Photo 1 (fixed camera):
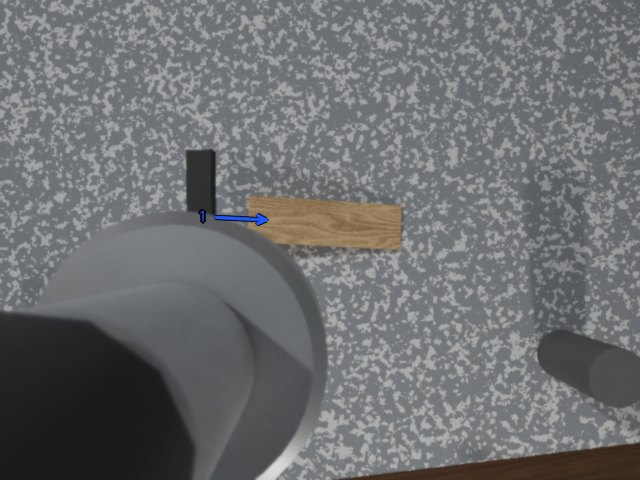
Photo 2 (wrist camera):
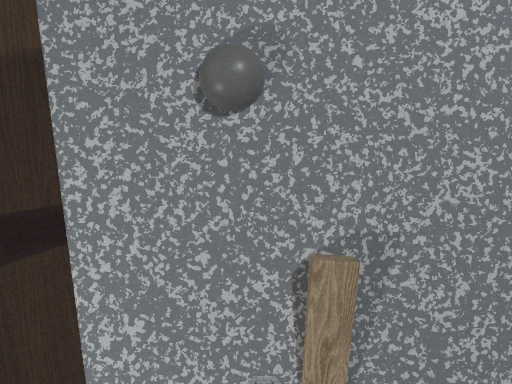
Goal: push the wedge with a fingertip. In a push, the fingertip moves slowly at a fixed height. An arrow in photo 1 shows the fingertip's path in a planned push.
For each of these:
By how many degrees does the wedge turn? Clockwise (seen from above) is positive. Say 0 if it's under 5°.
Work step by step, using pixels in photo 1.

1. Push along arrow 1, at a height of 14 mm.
Center of mass: (306, 222)
Path: (216, 217) to (265, 219)
The line of the push goes through the center of mass.
That leaves almost no lever to turn it.
Answer: 0
